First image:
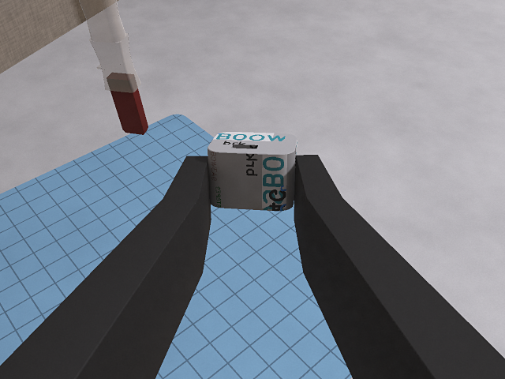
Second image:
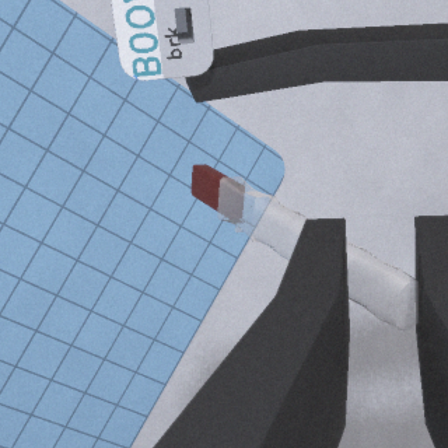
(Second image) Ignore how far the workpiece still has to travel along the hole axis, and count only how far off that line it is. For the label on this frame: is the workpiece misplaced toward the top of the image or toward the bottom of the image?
Bottom
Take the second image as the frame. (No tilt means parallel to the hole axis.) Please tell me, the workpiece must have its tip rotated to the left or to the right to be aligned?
To the right.
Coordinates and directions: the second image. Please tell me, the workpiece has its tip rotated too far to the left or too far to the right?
Too far to the left.
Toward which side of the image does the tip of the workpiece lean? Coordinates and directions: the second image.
Left
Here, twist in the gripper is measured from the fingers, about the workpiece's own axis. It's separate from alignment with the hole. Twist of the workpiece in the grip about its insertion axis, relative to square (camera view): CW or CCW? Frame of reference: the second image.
CW
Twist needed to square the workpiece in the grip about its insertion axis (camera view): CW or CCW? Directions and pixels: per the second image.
CCW
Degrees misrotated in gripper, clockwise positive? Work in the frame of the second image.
+11°
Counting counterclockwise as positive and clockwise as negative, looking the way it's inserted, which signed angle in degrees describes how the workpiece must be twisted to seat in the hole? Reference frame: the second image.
10°
